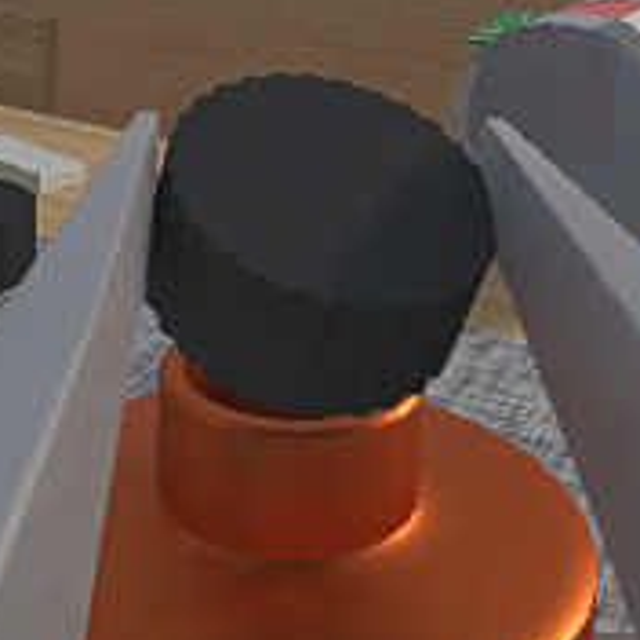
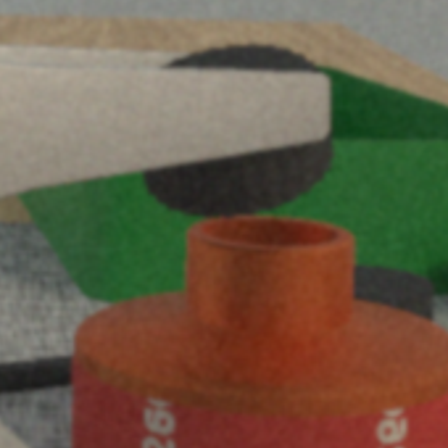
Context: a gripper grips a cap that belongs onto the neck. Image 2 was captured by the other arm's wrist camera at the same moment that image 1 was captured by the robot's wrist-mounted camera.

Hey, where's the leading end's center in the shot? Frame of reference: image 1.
(299, 285)
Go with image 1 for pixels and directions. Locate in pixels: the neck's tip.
(291, 365)
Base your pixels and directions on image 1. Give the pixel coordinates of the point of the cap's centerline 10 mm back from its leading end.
(322, 218)
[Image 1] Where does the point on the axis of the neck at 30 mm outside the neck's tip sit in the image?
(299, 116)
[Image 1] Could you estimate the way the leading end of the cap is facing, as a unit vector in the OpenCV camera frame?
[-0.23, 0.82, 0.53]
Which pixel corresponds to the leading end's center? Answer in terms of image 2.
(238, 163)
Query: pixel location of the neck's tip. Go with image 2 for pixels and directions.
(270, 231)
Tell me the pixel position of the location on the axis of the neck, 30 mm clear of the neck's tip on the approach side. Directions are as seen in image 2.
(273, 71)
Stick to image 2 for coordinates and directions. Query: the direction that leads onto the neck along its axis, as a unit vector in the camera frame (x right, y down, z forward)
[-0.02, 1.00, -0.02]
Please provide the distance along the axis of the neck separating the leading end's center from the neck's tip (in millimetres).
13.3
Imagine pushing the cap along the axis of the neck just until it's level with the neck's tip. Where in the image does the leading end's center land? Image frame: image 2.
(236, 235)
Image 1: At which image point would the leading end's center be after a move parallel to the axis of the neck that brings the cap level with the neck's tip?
(296, 398)
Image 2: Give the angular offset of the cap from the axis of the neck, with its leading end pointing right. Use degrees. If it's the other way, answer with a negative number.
10
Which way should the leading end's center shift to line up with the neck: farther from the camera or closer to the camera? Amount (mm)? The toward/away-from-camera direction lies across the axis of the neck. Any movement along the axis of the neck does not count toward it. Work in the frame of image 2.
4.9 mm farther
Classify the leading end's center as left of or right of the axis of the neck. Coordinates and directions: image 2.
left
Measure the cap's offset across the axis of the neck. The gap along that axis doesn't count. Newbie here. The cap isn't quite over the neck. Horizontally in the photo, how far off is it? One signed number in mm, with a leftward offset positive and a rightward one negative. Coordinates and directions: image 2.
+6.2 mm
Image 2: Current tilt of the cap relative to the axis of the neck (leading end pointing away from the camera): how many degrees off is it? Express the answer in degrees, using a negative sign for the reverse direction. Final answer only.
23
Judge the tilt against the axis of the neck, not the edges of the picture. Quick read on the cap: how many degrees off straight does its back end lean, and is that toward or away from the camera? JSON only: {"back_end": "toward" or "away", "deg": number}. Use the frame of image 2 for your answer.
{"back_end": "toward", "deg": 23}
